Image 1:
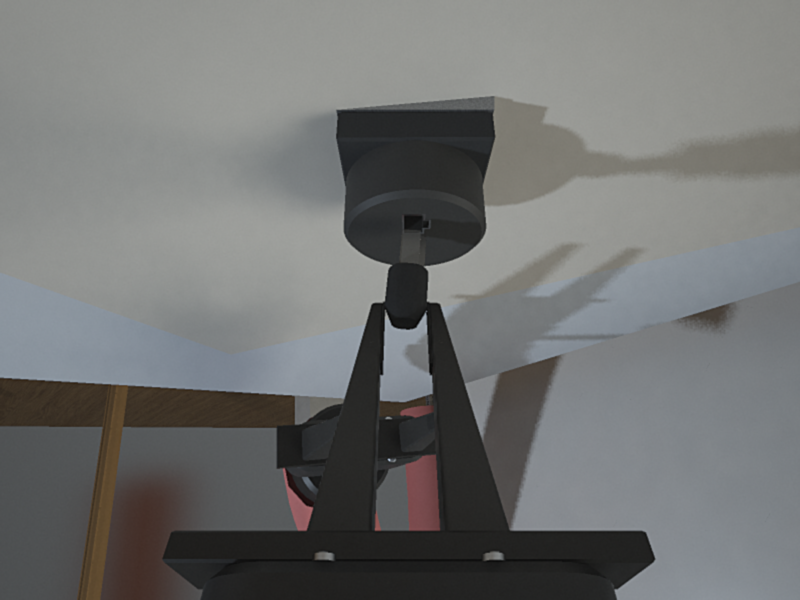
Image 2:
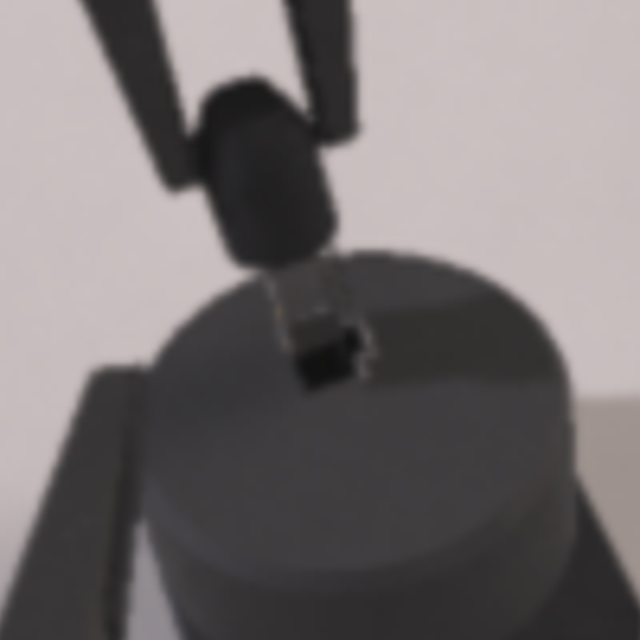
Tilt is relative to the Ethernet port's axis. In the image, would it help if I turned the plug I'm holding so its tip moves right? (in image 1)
No
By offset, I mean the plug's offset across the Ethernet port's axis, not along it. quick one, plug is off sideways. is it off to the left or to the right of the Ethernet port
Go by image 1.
to the left
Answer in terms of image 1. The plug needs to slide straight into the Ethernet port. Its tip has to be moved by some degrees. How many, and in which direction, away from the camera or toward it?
5 degrees, toward the camera.
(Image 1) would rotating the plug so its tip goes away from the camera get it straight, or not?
no
